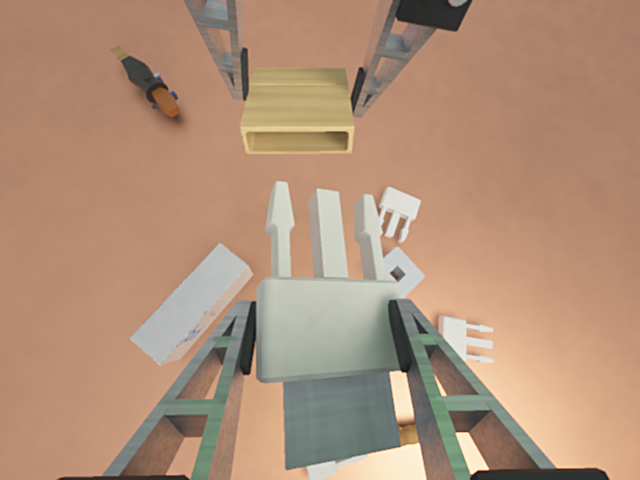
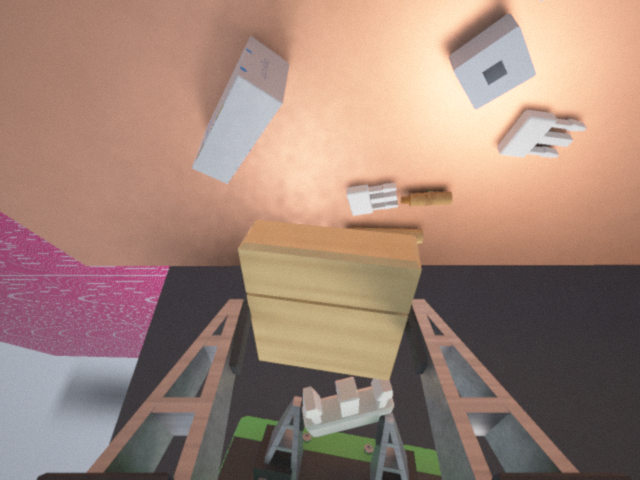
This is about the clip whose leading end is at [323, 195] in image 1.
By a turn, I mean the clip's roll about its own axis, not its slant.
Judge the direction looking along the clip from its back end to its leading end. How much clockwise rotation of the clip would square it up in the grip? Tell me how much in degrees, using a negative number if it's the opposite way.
-20.4

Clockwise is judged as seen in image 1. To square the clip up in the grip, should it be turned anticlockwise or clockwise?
anticlockwise

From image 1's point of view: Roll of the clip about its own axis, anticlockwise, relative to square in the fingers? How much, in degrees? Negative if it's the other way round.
-20.4

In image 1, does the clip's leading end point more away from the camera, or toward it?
away

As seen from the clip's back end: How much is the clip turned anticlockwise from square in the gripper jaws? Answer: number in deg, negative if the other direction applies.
-20.4
